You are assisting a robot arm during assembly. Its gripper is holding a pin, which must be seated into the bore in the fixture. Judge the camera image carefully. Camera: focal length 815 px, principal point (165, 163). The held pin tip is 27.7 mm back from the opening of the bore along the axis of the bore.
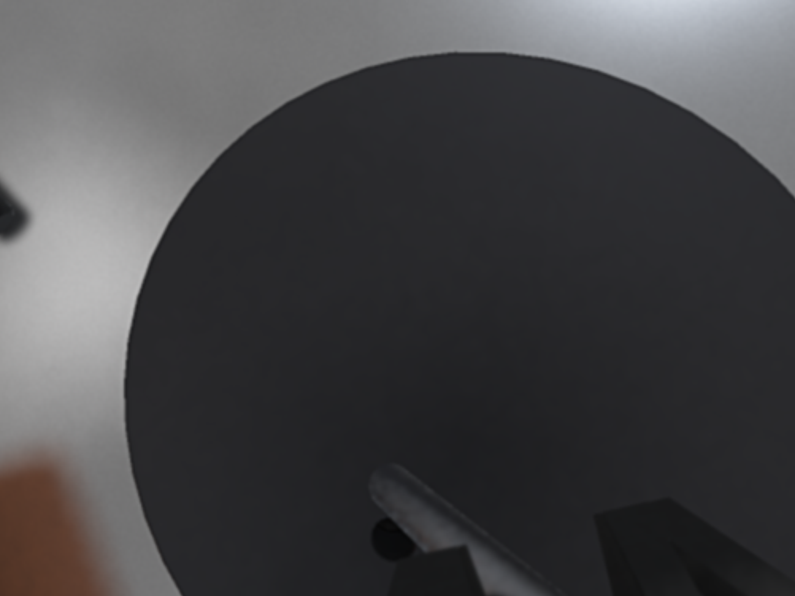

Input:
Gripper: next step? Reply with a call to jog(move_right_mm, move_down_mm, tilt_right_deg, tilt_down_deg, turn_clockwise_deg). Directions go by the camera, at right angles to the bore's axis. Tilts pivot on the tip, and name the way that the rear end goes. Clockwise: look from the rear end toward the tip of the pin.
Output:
jog(0.3, 12.7, -17, -4, 0)
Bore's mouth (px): (393, 539)
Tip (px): (390, 486)
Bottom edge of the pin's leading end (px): (391, 509)
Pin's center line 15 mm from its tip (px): (441, 531)
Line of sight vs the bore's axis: 14°
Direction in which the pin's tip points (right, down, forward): [-0.05, 0.11, 0.99]
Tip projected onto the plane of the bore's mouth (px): (386, 446)
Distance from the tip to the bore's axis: 12.7 mm
